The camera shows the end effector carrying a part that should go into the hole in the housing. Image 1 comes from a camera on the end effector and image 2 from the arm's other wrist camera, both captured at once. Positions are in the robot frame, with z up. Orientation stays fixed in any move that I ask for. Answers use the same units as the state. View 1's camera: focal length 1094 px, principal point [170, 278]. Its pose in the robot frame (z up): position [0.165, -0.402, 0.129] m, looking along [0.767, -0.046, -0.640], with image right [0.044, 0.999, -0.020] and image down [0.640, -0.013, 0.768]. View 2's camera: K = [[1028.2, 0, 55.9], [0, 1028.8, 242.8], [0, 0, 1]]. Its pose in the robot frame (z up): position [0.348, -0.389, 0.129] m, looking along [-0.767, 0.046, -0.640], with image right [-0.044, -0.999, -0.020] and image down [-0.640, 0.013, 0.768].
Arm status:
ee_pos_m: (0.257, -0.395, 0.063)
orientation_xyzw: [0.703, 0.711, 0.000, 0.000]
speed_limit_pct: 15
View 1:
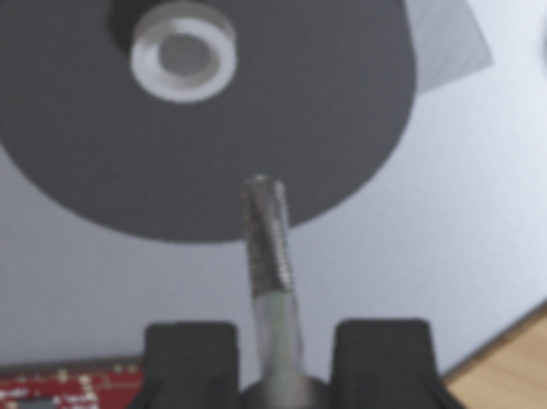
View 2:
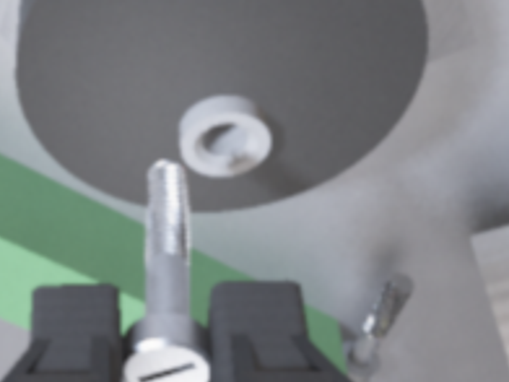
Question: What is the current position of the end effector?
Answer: (0.257, -0.395, 0.063)
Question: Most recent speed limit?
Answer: 15%
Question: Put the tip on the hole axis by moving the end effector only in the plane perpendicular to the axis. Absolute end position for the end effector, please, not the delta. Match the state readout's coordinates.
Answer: (0.249, -0.404, 0.063)
